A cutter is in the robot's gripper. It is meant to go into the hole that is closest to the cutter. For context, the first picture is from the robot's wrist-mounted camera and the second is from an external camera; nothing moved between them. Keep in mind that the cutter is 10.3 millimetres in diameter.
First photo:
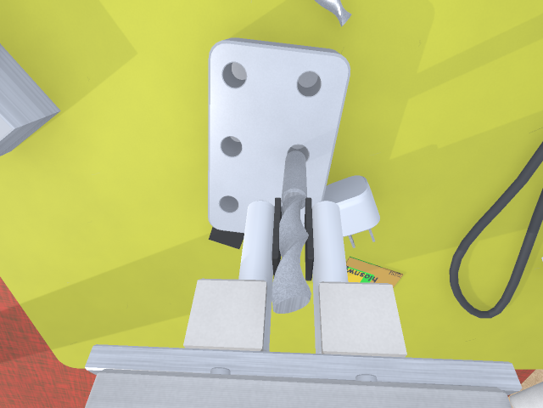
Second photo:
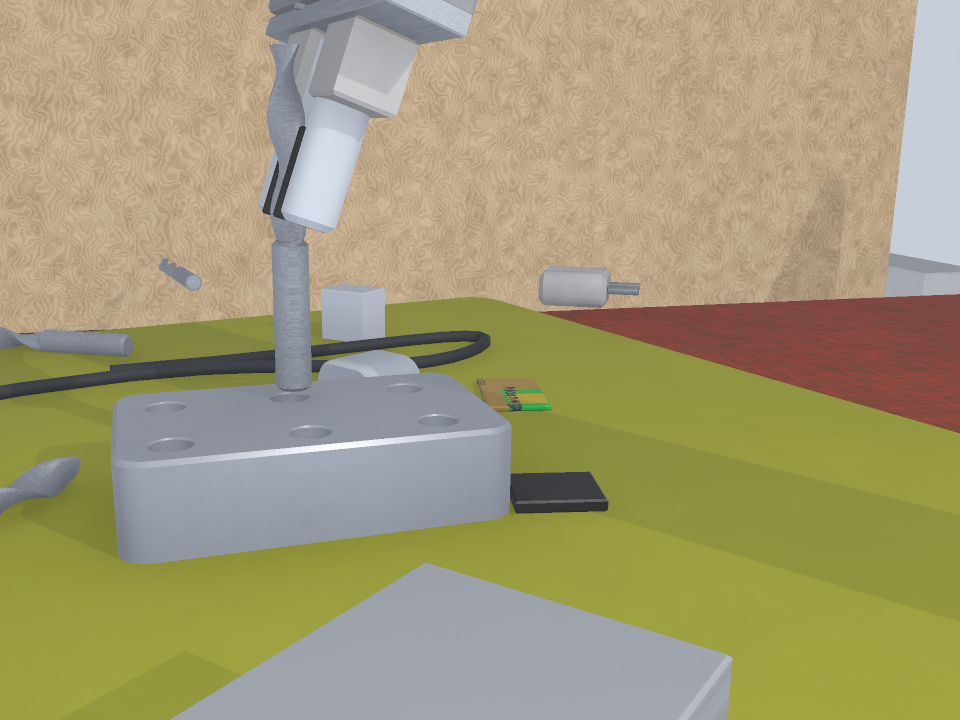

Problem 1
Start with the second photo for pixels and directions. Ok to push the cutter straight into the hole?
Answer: No. Shift the cutter 1.4 mm to the left and 1.0 mm away from the viewer. Then push it straight in.
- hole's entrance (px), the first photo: [298, 155]
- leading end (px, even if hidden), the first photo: [295, 159]
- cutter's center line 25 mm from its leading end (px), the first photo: [294, 181]
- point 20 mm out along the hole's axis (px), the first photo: [298, 171]
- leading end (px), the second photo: [294, 387]
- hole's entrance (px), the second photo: [289, 397]
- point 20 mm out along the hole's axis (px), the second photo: [287, 330]
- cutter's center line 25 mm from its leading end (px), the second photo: [291, 303]
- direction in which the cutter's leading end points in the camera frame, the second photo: [-0.02, 0.97, 0.25]
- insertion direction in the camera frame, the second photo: [-0.01, 0.97, 0.24]
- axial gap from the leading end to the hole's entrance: 3.1 mm
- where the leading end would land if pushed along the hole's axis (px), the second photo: [294, 398]
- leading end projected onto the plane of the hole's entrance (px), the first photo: [295, 157]
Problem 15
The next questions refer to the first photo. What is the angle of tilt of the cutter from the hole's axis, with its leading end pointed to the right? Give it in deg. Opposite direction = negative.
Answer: 1
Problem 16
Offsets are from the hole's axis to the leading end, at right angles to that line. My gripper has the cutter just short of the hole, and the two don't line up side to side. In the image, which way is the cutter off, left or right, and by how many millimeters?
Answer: Left, 1.3 mm
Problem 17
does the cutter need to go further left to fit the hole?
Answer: no
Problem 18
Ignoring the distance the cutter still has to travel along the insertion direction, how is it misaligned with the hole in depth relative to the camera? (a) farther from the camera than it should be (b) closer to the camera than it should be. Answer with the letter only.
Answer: a
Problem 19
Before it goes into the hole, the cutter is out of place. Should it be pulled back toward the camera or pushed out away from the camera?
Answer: Pulled back
